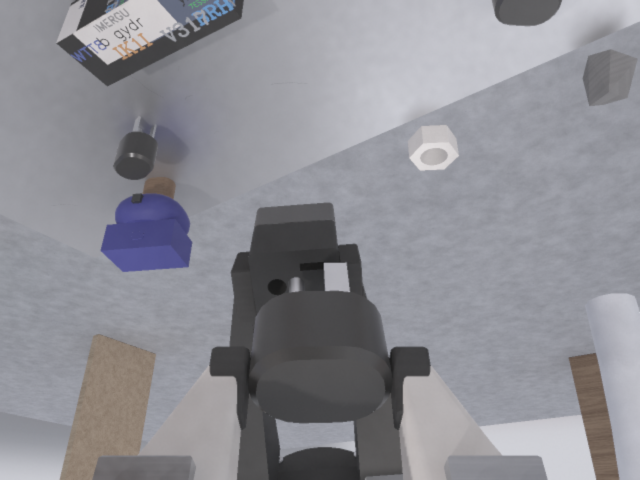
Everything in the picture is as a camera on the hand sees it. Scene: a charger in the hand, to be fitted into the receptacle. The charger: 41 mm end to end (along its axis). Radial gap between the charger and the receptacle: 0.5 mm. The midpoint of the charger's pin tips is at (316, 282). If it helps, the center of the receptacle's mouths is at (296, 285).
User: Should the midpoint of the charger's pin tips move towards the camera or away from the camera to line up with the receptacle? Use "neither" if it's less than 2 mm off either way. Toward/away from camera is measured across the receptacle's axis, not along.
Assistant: Away

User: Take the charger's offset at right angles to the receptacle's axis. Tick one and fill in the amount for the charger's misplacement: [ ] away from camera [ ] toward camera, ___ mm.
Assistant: Toward camera, 5 mm

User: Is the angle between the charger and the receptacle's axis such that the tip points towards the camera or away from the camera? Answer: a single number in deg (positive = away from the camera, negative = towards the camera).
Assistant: -4.2

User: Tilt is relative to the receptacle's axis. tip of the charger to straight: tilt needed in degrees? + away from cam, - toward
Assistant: +4.2°

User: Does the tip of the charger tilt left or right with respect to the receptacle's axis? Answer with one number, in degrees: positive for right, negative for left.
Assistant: -0.2

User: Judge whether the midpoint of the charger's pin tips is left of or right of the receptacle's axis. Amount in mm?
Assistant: 6 mm right

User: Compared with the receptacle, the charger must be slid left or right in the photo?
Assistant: Left

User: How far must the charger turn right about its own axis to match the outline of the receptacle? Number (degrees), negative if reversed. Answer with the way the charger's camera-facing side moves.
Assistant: -4.1

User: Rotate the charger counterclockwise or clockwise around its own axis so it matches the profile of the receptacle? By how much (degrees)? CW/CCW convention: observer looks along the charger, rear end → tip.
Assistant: 4.1° counterclockwise

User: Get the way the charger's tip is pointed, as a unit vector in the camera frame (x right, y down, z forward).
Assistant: [-0.03, -0.53, 0.85]

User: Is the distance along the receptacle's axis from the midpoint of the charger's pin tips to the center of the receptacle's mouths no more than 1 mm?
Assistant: No

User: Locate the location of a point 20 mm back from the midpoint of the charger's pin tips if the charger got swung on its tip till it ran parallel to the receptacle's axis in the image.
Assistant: (318, 325)

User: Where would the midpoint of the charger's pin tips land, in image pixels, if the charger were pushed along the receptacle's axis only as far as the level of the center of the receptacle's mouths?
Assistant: (316, 272)

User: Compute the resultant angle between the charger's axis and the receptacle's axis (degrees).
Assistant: 4.2
